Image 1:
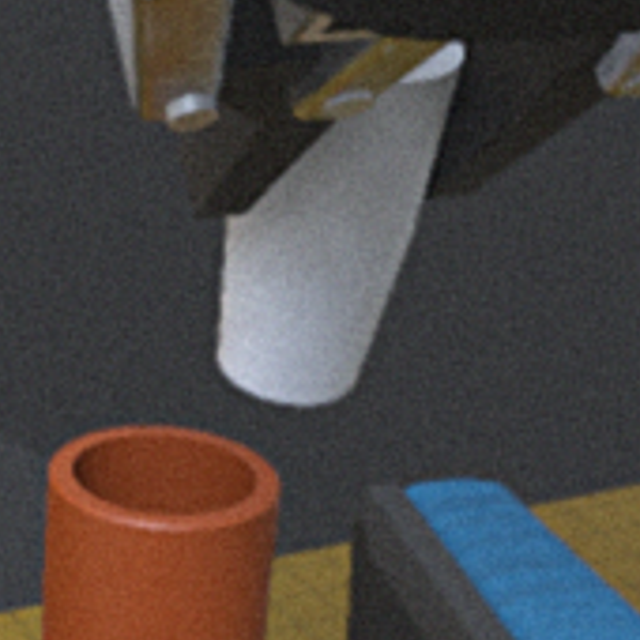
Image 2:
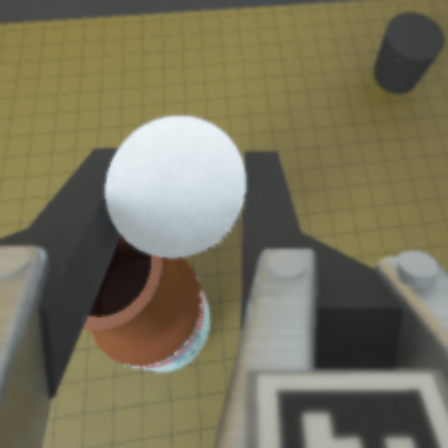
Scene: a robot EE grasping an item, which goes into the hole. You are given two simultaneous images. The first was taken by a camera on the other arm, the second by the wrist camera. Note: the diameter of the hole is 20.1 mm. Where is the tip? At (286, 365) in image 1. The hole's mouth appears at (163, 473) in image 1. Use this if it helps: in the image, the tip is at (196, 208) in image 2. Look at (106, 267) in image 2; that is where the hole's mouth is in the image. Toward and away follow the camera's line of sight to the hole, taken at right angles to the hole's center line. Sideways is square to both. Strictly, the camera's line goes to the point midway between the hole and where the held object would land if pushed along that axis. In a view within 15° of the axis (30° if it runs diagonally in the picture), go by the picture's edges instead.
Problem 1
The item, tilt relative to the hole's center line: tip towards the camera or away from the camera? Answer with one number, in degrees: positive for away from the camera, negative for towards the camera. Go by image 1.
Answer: 10
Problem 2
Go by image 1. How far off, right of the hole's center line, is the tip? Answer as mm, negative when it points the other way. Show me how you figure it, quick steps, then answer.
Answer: Tip at (286, 365), hole at (163, 473)
Gap along the axis ≈ 6.0 mm
Pushed straight in, it lands at (282, 412)
Its miss has a component of 112.9 px right
Scale that way ≈ 9.01 px/mm
Offset = 112.9 / 9.01 = 12.5 mm
=> 12.5
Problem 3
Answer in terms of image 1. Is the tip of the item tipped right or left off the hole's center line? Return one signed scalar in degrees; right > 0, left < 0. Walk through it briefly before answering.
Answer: Tip at (286, 365)
30 mm back along its center line: (337, 135)
If it were straight, that would be at (310, 116)
The difference has a component of 26.9 px right
At about 9.5 px/mm, that's 26.9 / 9.5 = 2.8 mm
Its back end leans asin(2.8 / 30) = 5° that way, so its tip points left
=> -5
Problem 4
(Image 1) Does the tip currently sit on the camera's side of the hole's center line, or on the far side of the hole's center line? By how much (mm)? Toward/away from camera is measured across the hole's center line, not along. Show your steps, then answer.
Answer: Image 1: tip at (286, 365), hole at (163, 473)
Image 2: tip at (196, 208), hole at (106, 267)
Let g be the gap along the axis, d the offset away from image 1's camera, and s the offset to the right in image 1
s ≈ 12.5 mm
In image 1 it looks 13.6 mm out along the axis: 0.9 g + 0.44 d - 0.01 s = 13.6
In image 2 it looks -21.2 mm across the axis (down is positive): -0.98 d - 0.18 s = -21.2
Solving: g = 5.8 mm, d = 19.3 mm
=> 19.3 mm to the far side
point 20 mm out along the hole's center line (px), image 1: (175, 304)
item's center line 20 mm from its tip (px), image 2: (188, 199)
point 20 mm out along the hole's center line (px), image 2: (83, 247)
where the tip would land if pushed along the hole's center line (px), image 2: (198, 215)
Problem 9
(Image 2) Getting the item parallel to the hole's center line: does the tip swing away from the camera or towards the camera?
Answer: towards
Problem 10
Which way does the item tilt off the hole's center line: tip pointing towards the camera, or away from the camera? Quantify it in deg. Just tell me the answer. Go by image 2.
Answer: 10° away
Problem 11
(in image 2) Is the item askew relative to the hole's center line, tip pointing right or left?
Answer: right
